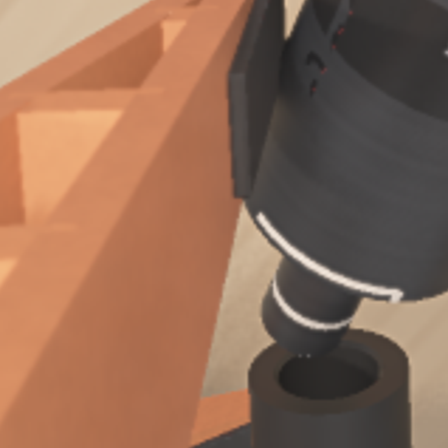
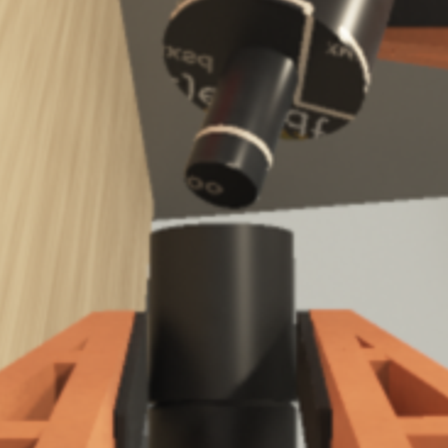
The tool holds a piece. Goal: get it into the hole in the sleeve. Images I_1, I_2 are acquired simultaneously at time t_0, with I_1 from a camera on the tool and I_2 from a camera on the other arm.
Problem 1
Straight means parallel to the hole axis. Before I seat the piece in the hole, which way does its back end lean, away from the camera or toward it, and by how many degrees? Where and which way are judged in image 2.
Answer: Away from the camera, by 24 degrees.
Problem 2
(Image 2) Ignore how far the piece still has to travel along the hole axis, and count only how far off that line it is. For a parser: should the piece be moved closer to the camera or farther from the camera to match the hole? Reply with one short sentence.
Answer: It should be moved farther from the camera.
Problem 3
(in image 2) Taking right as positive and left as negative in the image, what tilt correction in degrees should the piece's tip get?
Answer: 17°
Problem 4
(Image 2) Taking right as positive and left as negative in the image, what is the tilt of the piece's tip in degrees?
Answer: -17°
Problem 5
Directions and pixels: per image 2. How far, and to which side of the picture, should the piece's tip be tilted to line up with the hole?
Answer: 17° to the right
